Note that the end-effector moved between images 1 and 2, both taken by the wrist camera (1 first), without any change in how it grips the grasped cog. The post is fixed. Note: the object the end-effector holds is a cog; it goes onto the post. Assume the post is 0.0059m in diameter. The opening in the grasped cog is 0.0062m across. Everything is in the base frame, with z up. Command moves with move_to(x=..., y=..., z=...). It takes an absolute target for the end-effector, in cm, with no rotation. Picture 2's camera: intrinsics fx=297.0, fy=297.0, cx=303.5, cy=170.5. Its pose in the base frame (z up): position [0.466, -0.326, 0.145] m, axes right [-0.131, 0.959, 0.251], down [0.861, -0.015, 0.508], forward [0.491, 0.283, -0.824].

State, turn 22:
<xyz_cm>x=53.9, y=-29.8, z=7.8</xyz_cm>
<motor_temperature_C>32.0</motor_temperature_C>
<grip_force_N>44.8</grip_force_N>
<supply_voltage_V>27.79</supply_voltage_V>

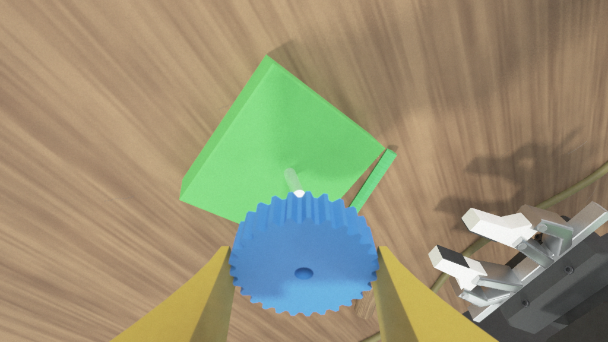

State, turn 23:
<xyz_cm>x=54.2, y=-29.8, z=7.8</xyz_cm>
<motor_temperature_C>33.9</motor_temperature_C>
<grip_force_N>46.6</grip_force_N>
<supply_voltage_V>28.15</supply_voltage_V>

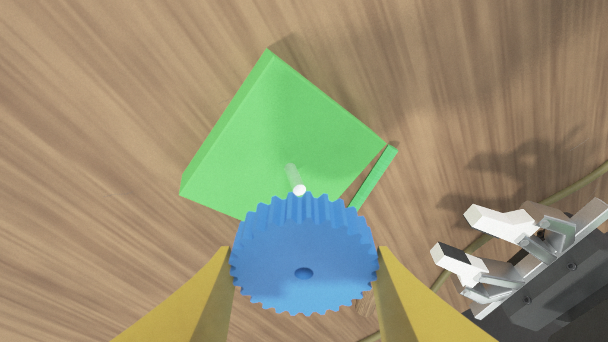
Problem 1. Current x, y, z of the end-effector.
x=54.2, y=-29.8, z=7.8
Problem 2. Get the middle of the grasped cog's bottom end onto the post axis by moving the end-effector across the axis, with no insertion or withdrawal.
move_to(x=53.9, y=-29.2, z=7.8)
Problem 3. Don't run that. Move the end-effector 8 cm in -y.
move_to(x=54.2, y=-37.8, z=7.8)
